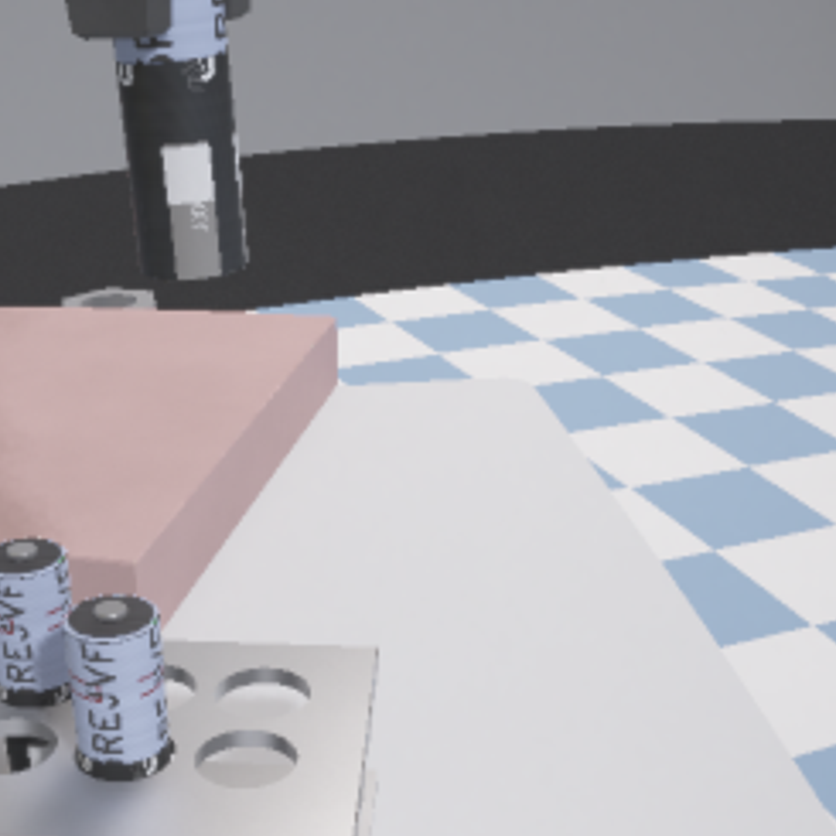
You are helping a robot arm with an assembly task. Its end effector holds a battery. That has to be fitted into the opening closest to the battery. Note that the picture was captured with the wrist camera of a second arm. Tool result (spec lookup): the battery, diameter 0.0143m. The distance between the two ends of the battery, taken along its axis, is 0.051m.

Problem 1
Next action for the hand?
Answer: Move the battery 3.2 mm right and 4.1 mm toward the camera. Then guide it straight in.
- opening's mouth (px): (245, 758)
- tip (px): (193, 267)
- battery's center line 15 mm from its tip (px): (182, 157)
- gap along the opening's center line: 75.2 mm
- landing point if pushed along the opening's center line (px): (224, 744)
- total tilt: 2°
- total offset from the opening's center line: 5.1 mm
